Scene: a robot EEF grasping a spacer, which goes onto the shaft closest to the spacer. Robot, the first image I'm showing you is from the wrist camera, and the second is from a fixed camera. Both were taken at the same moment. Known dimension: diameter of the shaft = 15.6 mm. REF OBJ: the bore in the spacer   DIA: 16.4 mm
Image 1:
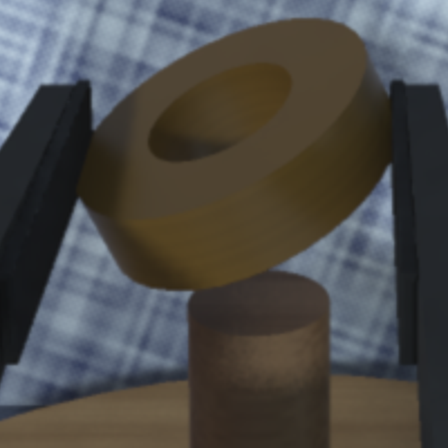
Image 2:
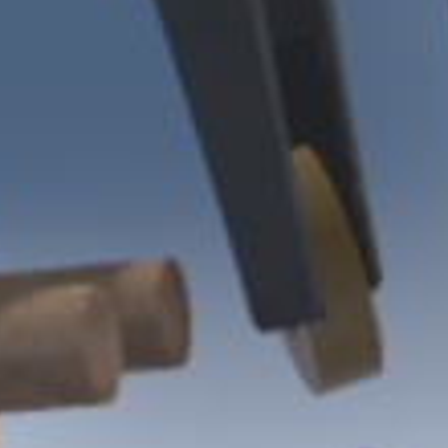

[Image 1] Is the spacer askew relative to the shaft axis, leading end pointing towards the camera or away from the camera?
away
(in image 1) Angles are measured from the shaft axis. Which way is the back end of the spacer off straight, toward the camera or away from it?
Toward the camera, by 11°.
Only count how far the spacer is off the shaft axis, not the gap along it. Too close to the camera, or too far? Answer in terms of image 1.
Too close.
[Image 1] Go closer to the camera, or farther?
Farther.
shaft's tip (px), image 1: (258, 301)
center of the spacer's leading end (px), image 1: (255, 180)
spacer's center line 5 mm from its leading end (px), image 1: (236, 143)
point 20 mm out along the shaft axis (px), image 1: (257, 125)
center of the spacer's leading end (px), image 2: (277, 283)
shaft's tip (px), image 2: (175, 312)
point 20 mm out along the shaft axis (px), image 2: (315, 299)
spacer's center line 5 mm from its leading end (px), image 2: (312, 271)
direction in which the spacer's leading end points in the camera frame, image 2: [-0.94, 0.33, -0.11]
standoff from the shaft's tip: 14.9 mm
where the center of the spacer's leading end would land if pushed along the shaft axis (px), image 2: (173, 293)
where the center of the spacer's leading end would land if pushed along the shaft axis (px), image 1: (257, 313)
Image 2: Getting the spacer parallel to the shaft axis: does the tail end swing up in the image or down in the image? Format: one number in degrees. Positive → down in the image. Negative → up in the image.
13
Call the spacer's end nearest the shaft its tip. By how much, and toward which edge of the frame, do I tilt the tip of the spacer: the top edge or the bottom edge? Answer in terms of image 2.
13° toward the top edge
